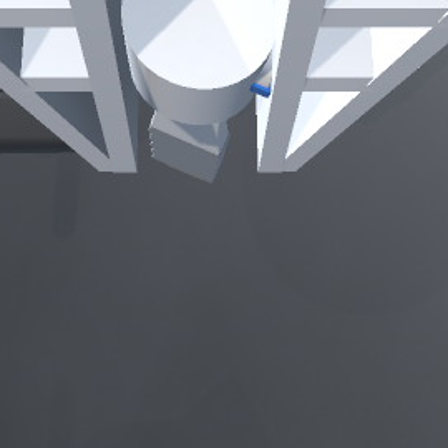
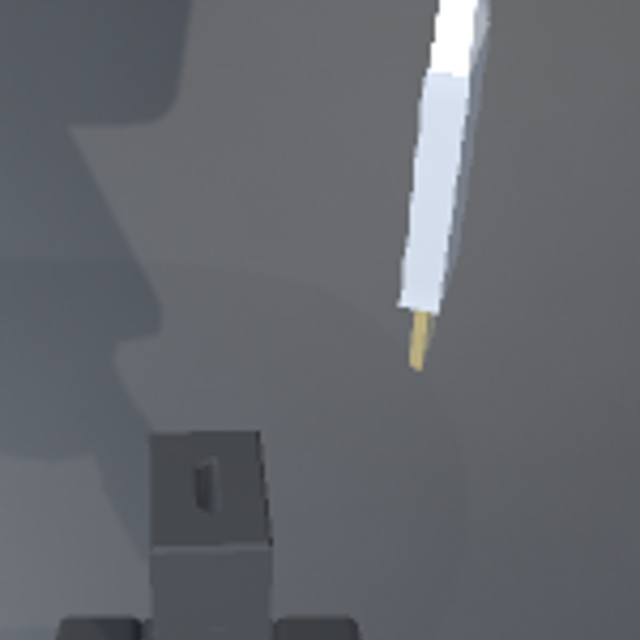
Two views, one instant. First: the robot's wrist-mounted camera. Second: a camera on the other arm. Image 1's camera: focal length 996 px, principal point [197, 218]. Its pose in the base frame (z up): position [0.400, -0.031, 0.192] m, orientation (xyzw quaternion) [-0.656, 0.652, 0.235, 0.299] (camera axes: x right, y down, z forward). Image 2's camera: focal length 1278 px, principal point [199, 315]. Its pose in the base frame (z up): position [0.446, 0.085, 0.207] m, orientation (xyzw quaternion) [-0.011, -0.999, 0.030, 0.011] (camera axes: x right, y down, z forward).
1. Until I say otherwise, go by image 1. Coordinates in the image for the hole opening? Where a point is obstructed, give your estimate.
[93, 32]

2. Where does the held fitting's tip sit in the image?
[186, 168]

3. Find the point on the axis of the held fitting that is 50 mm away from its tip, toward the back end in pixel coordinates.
[191, 101]

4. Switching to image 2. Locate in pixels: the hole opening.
[207, 485]

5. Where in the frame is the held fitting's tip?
[420, 350]

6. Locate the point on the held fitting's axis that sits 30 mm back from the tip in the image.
[454, 86]

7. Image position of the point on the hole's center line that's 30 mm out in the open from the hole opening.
[207, 196]

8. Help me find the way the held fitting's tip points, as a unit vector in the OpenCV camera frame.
[0.02, 0.76, 0.66]

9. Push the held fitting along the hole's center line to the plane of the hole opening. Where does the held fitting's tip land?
[418, 370]

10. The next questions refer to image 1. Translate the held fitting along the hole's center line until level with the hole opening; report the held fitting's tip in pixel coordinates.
[184, 170]

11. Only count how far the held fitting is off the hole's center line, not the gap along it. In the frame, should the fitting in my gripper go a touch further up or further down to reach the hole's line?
up

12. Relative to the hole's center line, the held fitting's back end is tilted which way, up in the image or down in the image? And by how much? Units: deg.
up, 1°

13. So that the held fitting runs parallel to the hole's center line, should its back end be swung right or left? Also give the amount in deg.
right, 5°

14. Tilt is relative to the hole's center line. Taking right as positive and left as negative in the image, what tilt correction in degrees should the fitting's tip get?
-5°

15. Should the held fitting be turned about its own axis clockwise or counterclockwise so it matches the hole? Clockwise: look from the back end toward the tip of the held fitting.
counterclockwise

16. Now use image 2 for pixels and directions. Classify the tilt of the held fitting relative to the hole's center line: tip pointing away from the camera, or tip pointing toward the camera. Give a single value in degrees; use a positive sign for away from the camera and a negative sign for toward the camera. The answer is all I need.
5
